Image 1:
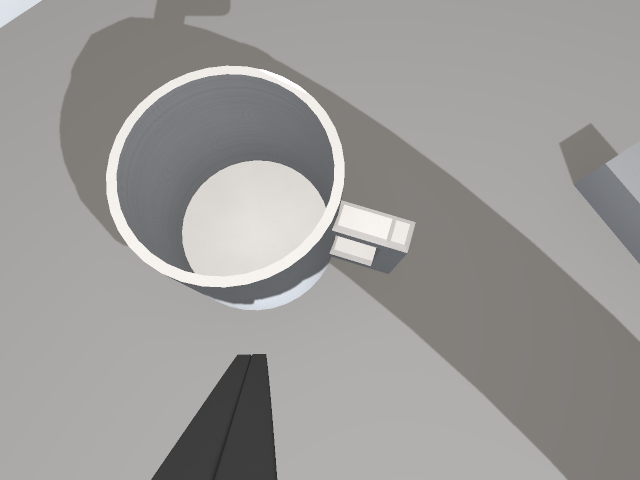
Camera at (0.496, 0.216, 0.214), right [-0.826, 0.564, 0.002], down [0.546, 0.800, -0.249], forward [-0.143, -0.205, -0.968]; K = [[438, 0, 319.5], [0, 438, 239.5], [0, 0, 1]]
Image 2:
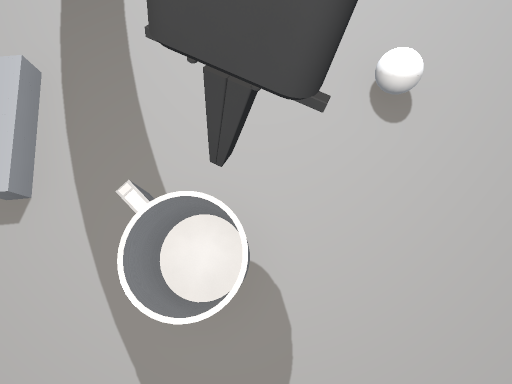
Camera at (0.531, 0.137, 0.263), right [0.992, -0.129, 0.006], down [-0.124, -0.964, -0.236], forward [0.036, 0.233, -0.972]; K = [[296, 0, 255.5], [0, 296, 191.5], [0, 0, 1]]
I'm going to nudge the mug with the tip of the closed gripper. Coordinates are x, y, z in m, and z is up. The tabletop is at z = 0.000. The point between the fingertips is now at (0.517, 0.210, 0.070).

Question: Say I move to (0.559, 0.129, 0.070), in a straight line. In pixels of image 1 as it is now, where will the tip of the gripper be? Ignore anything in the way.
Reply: (20, 243)

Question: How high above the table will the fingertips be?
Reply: 0.070 m

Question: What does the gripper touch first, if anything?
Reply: Nothing

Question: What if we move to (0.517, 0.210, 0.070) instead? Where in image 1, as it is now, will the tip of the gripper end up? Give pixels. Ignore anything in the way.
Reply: (251, 377)

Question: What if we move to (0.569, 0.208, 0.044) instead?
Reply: (135, 454)

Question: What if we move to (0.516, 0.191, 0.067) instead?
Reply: (226, 321)
